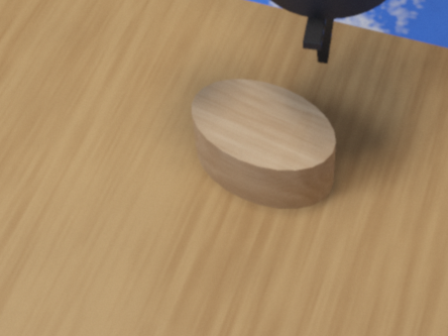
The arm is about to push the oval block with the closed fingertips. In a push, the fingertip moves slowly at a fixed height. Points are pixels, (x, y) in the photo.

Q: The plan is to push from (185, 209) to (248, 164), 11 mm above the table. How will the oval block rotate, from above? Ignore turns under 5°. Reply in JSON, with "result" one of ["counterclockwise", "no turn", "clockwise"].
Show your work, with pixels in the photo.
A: In the photo, it goes mostly right.
The center of mass is at (263, 143). Projected to the push's height, it's at (263, 153).
The push's line passes through the center of mass.
Pushing right, through the center of mass, slides it with almost no turn.
Answer: {"result": "no turn"}
